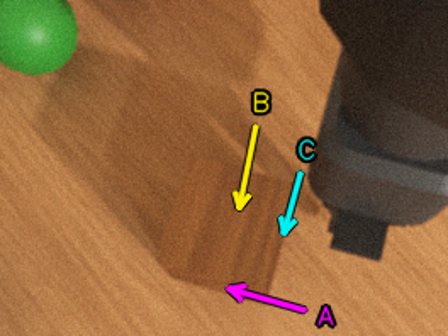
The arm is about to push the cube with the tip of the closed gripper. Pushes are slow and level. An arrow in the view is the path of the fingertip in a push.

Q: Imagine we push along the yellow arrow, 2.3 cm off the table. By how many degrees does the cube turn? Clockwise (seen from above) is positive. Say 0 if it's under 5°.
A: 0
